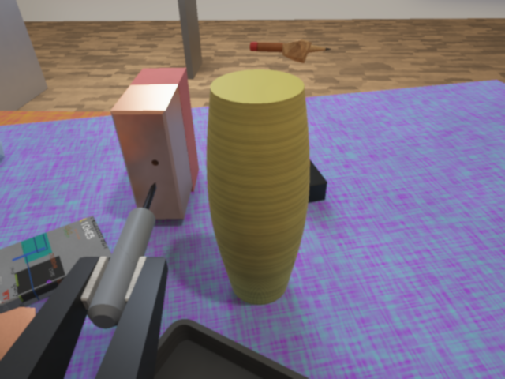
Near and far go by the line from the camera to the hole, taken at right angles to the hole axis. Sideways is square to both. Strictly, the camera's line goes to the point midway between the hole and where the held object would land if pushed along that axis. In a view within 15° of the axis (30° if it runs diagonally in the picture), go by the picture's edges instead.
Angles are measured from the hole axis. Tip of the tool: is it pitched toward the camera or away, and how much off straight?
Away, 4°
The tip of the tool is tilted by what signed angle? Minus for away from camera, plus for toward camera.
-4°
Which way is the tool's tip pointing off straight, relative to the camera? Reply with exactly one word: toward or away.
away
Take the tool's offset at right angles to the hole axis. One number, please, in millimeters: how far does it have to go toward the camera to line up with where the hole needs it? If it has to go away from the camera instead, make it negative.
-4.7 mm
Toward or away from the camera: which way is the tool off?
Toward the camera
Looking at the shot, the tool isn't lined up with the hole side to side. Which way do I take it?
Left
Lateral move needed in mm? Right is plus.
-3.5 mm
